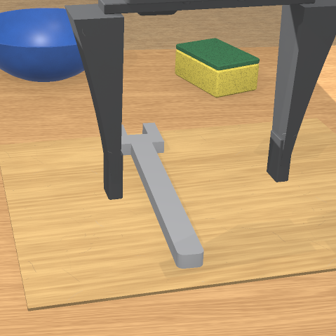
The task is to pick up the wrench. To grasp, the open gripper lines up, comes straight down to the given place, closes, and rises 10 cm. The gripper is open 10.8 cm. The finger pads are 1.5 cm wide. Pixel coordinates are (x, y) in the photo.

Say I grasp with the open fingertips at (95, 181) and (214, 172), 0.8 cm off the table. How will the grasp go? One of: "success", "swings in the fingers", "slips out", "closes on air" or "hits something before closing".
success
